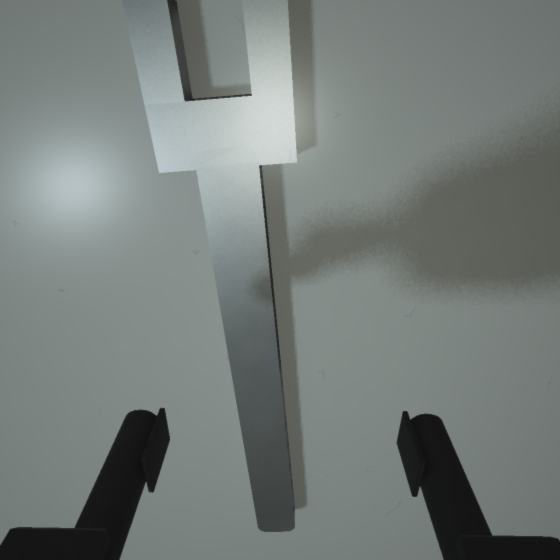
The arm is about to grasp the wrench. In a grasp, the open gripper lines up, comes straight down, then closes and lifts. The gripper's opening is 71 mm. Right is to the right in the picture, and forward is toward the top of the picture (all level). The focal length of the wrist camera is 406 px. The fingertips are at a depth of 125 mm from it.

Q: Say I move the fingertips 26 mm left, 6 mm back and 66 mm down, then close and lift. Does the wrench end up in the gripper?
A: Yes
